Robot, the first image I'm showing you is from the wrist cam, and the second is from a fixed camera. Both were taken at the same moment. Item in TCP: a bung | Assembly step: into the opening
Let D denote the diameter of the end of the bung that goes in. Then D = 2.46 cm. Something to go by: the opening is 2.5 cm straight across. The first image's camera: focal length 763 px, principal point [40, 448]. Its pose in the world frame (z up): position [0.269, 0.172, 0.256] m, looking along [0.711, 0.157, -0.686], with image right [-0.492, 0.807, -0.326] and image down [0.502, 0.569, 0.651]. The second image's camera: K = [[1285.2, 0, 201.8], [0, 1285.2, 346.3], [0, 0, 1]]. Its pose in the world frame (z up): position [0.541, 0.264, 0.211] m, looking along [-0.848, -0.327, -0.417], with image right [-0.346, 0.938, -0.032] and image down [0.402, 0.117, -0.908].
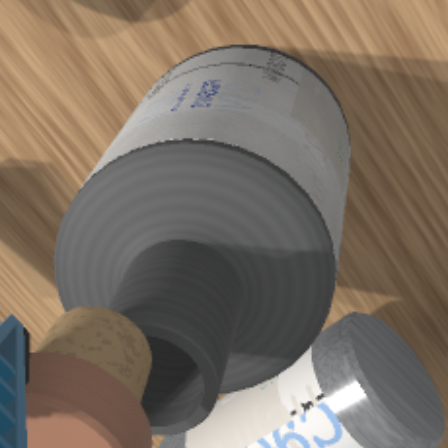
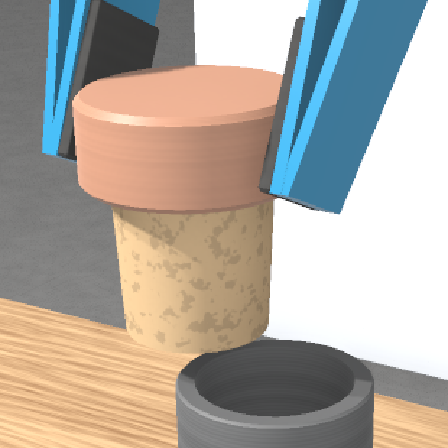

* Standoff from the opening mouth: 0.0064 m
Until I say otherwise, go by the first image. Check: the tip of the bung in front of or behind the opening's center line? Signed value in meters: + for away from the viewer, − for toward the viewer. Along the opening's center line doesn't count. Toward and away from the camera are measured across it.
-0.0073
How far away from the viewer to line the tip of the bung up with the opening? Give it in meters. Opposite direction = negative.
+0.0073
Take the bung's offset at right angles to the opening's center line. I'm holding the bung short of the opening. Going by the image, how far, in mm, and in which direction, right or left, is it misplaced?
12.3 mm, left
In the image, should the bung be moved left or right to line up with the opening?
Right
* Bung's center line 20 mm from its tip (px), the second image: [193, 203]
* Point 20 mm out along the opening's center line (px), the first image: [125, 441]
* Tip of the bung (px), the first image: [98, 353]
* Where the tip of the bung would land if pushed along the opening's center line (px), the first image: [106, 336]
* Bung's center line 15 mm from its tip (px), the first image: [77, 396]
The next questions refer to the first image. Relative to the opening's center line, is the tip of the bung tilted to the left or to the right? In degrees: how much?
0°
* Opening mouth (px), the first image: [147, 383]
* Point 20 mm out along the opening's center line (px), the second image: [273, 259]
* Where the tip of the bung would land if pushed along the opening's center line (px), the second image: [198, 359]
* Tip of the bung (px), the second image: [197, 323]
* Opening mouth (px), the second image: [274, 379]
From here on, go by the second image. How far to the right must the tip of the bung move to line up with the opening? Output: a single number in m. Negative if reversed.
+0.0119
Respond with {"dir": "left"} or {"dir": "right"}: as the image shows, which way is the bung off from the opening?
{"dir": "left"}
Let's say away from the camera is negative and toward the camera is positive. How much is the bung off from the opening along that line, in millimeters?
-7.9 mm
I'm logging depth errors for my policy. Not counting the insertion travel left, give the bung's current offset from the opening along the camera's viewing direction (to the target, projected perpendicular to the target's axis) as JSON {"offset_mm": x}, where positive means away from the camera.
{"offset_mm": 7.9}
